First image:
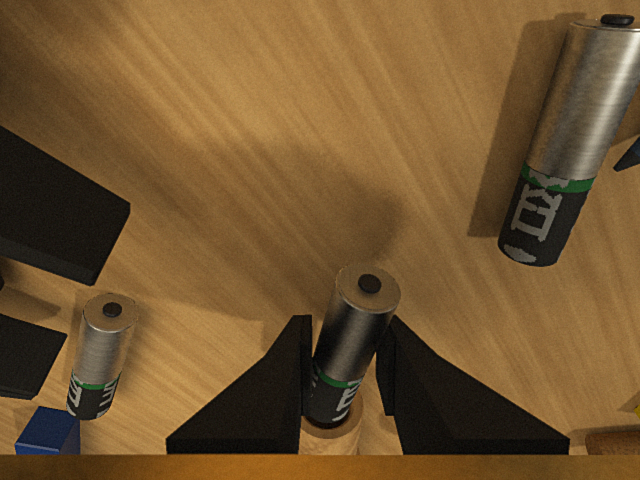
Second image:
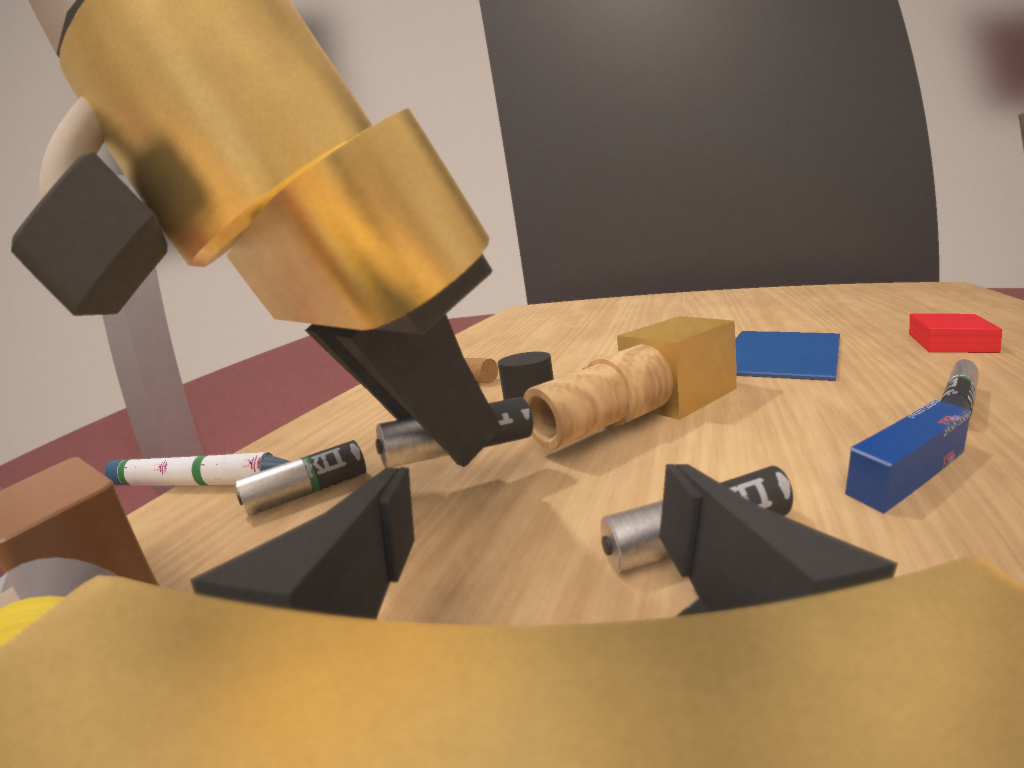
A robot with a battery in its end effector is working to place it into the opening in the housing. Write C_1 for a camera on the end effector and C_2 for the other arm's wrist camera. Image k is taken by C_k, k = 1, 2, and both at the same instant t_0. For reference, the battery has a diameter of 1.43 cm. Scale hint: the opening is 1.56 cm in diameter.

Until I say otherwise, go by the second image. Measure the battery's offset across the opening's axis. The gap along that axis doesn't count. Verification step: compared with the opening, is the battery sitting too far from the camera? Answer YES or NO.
NO

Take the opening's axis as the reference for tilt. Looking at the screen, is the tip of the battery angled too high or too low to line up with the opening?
Too low

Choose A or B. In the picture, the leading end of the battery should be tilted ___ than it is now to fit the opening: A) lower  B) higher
B

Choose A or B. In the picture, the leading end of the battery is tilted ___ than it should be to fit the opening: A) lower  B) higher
A

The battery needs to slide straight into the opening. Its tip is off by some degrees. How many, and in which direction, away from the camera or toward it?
5 degrees, toward the camera.

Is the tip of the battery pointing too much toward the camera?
Yes

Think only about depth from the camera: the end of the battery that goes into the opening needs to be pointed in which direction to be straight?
Away from the camera

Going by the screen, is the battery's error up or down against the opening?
The error is up on the screen.
